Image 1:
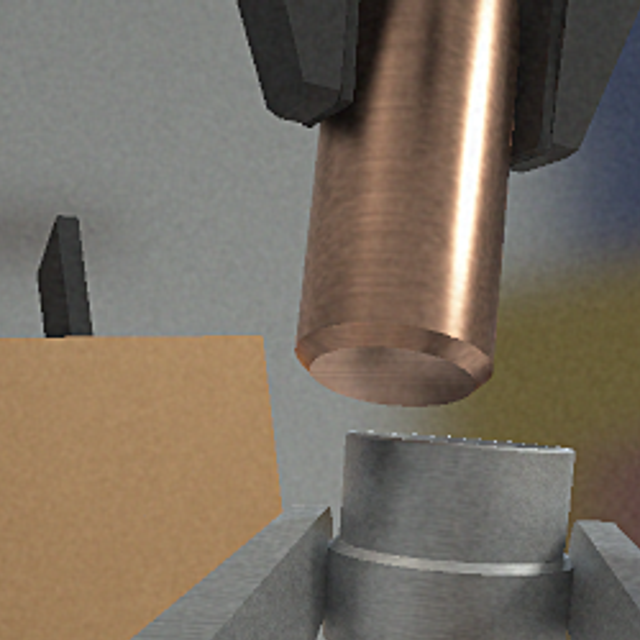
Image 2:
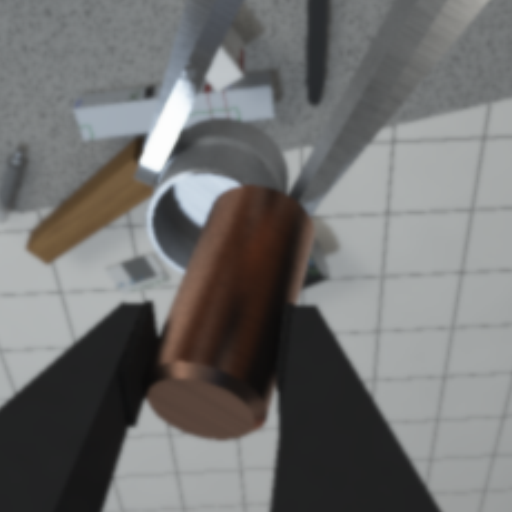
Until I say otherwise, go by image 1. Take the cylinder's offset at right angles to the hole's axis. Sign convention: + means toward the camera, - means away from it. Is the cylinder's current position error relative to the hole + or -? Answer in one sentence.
The error is +.
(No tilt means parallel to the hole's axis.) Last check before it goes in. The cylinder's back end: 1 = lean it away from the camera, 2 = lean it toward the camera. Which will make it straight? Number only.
2
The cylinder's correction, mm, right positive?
9 mm
